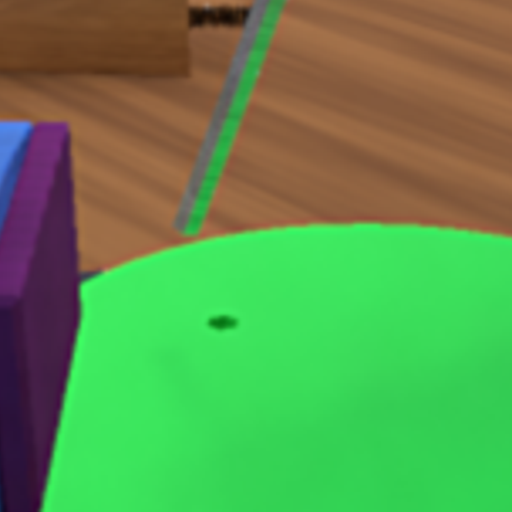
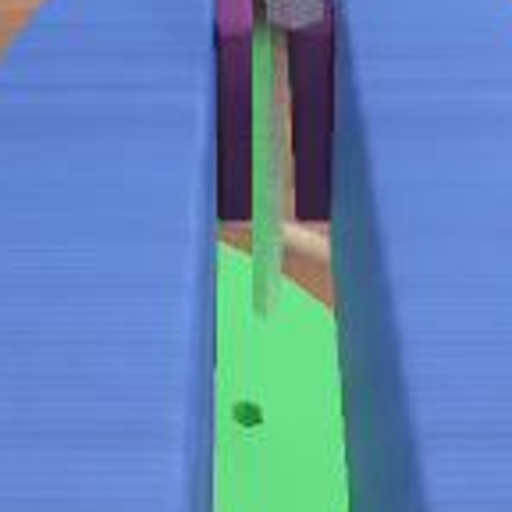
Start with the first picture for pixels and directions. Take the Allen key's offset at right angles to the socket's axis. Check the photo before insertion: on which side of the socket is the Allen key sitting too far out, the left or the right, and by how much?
The left, 4.0 mm
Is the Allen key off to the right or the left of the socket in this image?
The left
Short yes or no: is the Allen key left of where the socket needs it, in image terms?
Yes
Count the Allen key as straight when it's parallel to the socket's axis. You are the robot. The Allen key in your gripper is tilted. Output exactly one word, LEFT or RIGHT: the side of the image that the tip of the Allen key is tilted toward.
LEFT
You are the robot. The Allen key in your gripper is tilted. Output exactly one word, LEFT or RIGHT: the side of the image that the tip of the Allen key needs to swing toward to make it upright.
RIGHT
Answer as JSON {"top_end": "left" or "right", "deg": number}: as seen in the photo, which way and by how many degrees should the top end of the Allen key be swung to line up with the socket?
{"top_end": "left", "deg": 18.3}
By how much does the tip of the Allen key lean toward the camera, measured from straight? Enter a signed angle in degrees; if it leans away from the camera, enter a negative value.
-7.7°
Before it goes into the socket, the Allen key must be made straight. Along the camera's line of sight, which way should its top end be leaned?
Away from the camera
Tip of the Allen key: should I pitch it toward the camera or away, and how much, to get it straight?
Toward, 7.7°
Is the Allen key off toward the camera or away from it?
toward
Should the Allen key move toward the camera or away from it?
away
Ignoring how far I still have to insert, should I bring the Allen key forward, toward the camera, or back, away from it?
I should bring it back.
